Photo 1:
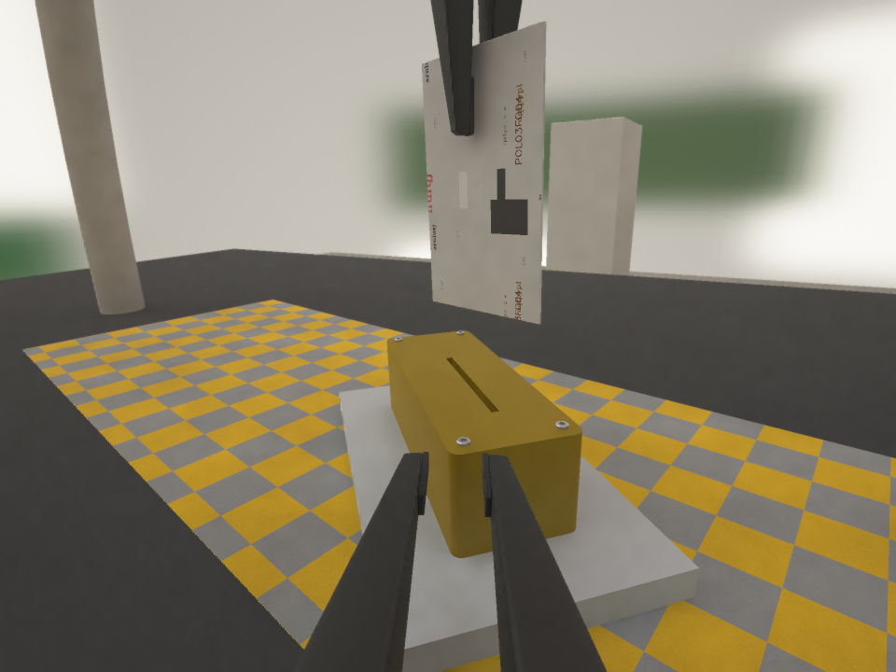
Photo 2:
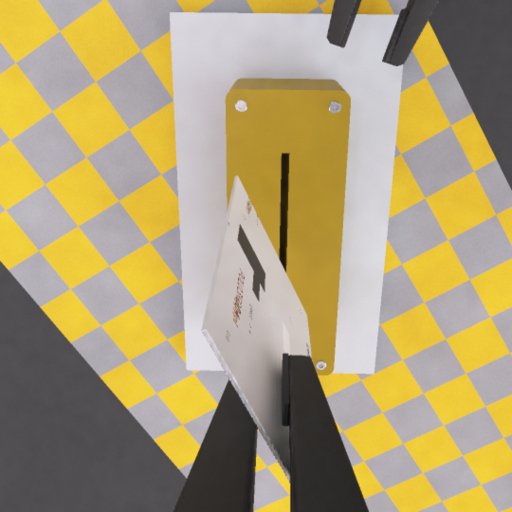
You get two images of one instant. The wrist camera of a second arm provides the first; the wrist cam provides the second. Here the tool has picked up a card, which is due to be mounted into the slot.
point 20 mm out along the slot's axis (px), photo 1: [468, 331]

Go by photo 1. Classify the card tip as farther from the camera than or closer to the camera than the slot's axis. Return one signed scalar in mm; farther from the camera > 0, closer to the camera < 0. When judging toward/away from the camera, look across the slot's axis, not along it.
-1.8

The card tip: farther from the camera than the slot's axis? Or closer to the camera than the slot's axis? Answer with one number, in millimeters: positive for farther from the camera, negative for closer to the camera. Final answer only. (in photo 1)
-1.8
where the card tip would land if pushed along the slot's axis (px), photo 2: [273, 218]
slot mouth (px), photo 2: [283, 226]
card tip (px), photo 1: [480, 311]
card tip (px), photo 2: [272, 249]
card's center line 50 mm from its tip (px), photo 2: [273, 336]

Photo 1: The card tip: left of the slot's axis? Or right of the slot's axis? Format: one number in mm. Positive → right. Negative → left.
4.7
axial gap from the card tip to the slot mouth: 28.1 mm
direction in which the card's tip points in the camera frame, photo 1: [0.04, 0.96, 0.29]
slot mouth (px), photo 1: [468, 381]

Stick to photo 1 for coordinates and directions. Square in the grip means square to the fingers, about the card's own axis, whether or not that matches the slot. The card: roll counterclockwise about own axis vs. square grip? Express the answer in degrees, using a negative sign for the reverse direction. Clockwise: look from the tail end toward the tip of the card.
25

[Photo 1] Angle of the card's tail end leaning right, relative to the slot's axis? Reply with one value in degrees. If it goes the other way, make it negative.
-1
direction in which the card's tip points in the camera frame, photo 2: [0.01, -0.36, 0.93]
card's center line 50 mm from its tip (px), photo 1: [478, 166]
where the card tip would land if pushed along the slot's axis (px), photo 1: [481, 382]

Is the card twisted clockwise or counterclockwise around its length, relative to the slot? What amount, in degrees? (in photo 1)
counterclockwise, 25°
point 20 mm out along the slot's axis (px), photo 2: [284, 248]

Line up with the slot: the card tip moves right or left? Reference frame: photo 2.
right

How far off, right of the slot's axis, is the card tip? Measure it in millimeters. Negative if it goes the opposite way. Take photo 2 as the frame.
-3.8
